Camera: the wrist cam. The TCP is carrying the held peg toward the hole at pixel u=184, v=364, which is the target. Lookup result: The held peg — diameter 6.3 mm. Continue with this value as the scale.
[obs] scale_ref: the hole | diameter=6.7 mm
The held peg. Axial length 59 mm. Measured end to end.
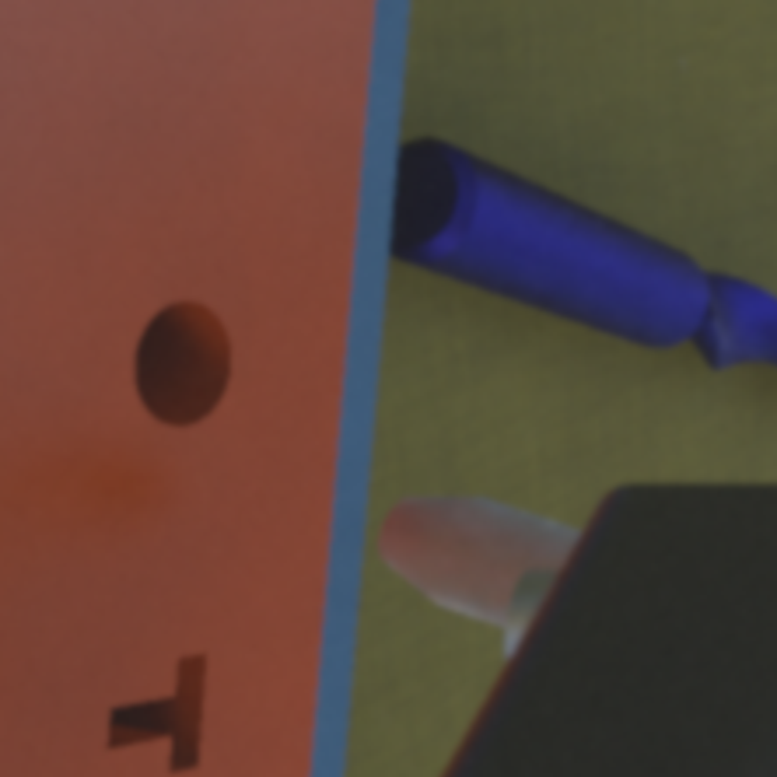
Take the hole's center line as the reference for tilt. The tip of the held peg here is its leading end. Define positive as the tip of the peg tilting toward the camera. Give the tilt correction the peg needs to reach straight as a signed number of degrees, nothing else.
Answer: -6
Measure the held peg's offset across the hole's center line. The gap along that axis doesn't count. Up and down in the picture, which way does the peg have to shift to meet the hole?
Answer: Up
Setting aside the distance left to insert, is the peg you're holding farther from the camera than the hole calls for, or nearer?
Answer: Farther
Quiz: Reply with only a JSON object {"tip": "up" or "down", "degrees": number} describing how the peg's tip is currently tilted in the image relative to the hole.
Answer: {"tip": "up", "degrees": 9}
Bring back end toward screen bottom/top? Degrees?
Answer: Toward screen top, 9°
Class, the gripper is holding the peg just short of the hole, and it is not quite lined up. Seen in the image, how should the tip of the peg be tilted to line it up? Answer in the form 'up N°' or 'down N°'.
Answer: down 9°
